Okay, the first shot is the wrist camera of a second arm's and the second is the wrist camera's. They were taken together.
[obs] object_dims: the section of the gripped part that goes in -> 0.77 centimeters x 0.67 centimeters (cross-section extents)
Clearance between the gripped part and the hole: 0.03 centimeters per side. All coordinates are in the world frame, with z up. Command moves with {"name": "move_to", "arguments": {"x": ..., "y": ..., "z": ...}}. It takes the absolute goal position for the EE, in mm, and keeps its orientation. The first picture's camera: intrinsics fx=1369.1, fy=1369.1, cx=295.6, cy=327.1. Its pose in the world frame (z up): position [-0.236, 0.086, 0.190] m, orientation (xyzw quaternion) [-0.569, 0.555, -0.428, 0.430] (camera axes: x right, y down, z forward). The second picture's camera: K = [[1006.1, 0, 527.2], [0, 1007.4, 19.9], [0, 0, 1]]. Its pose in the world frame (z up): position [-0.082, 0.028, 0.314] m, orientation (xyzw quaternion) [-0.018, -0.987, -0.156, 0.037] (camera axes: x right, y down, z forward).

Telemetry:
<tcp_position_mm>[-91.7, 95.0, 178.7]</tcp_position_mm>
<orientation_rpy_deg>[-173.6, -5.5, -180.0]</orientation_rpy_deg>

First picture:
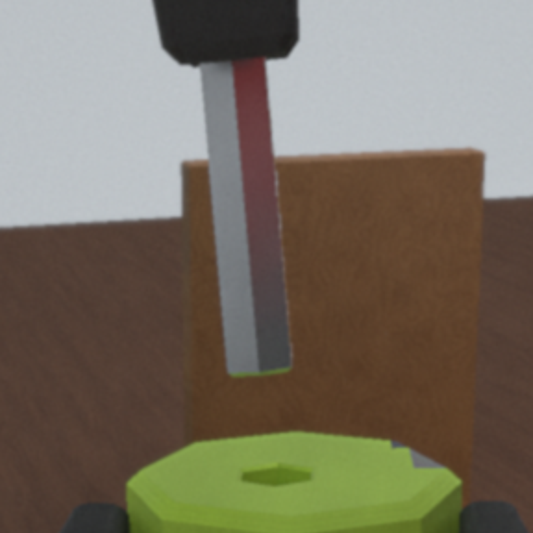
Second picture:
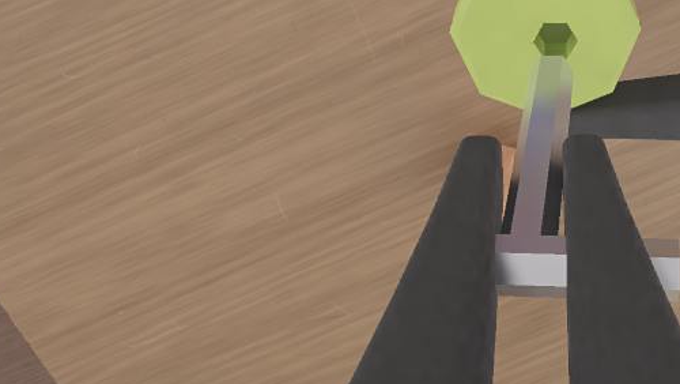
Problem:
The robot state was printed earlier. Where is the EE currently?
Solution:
[-91.7, 95.0, 178.7]
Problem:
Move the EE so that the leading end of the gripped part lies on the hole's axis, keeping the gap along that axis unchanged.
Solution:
{"name": "move_to", "arguments": {"x": -92.4, "y": 93.5, "z": 178.8}}
